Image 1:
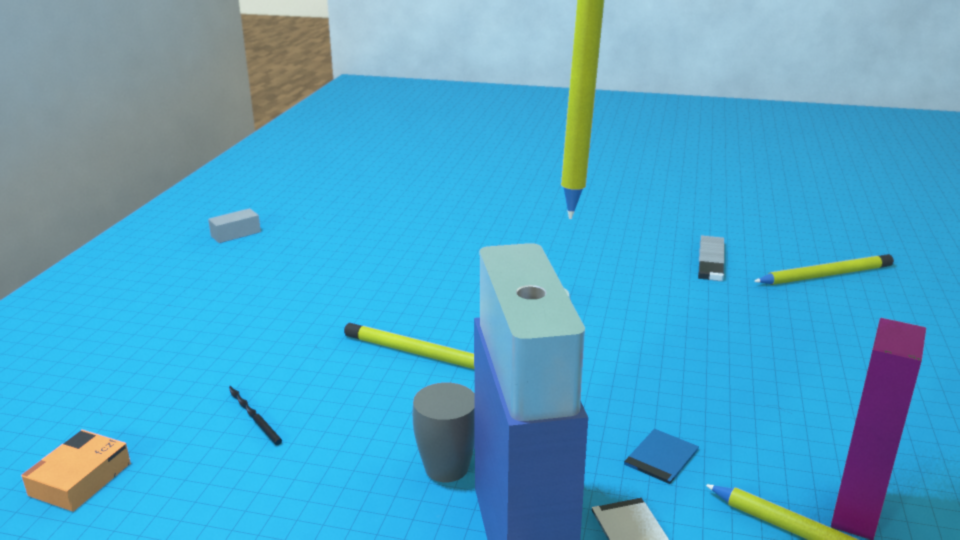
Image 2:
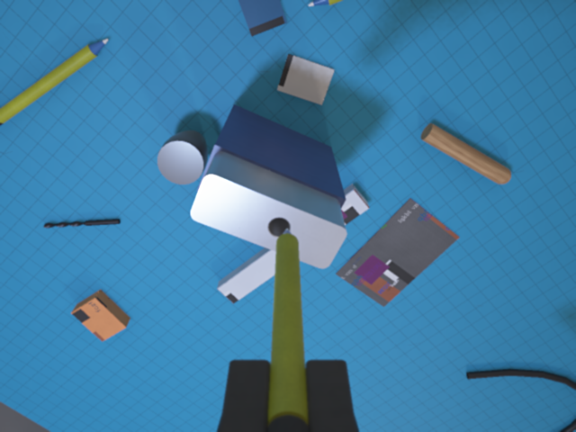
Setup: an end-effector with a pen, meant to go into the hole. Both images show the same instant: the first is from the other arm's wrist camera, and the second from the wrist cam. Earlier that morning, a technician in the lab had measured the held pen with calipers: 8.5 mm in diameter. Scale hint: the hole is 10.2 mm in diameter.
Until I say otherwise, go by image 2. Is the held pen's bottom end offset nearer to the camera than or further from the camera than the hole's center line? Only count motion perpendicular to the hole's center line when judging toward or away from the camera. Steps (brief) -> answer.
Image 2: leading end at (287, 229), hole at (279, 227)
Image 1: leading end at (570, 218), hole at (531, 292)
Let g be the gap along the axis, d the offset away from image 2's camera, and s the offset to the right in image 2
s ≈ 3.5 mm
In image 2 it looks 0.7 mm out along the axis: 0.47 g + 0.88 d - 0.02 s = 0.7
In image 1 it looks 26.0 mm out along the axis: 0.88 g - 0.28 d - 0.38 s = 26.0
Solving: g = 26.8 mm, d = -13.4 mm
Final answer: nearer
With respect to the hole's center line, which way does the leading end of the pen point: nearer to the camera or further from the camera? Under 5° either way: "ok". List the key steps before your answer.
If it were straight, the pen would be seen about 28° from end-on
It's seen about 25° from end-on
Its tail end leans 28 - 25 = 3° nearer to the camera, so its leading end points further from the camera
Final answer: ok
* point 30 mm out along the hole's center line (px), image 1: (533, 215)
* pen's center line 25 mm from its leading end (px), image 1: (576, 149)
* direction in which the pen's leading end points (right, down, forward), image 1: [-0.04, 0.90, 0.43]
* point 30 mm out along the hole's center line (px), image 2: (278, 261)
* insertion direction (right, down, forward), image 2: [0.00, -0.44, 0.90]
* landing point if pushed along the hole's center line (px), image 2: (287, 201)
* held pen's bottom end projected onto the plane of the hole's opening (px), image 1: (567, 286)
